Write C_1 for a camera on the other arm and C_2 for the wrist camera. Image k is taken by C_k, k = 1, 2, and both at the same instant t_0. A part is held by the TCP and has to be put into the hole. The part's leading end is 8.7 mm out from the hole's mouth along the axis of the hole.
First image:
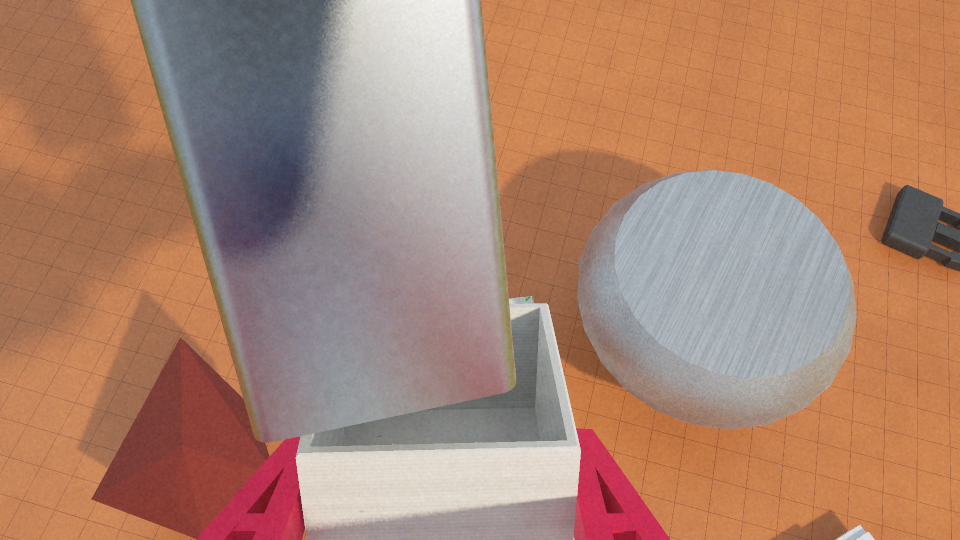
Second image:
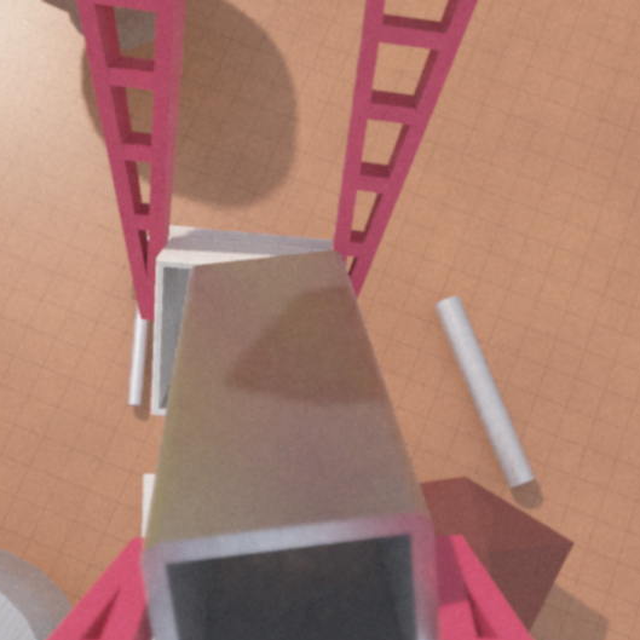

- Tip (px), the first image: (376, 347)
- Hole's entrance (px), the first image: (439, 368)
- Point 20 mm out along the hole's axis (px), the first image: (436, 240)
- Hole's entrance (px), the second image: (236, 346)
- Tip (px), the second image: (273, 329)
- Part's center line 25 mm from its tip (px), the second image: (277, 379)
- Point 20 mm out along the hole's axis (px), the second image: (225, 381)
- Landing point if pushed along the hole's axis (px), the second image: (276, 315)
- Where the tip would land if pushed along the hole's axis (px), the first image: (380, 402)
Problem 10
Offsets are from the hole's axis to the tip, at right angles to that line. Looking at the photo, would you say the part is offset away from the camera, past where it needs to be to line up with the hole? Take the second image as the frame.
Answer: No
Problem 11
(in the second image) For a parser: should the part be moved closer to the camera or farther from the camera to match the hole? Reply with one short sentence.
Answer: It should be moved farther from the camera.
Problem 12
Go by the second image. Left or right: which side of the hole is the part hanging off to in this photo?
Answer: right
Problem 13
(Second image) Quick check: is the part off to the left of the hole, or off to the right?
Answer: It's off to the right.
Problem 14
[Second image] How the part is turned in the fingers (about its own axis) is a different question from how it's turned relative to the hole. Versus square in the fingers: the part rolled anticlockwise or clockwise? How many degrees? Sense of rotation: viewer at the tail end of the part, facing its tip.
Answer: 4° anticlockwise
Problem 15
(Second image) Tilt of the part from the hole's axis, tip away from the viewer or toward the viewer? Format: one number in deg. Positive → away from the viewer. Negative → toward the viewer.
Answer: 0
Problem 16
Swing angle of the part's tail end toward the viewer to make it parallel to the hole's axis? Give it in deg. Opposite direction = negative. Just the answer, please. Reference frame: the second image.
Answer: 0
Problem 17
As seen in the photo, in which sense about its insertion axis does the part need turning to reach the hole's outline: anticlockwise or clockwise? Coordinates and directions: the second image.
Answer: clockwise
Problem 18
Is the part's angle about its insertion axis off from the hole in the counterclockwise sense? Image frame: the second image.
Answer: Yes.
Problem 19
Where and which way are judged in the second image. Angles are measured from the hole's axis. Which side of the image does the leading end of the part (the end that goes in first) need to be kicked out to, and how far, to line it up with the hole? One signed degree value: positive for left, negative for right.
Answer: -6°
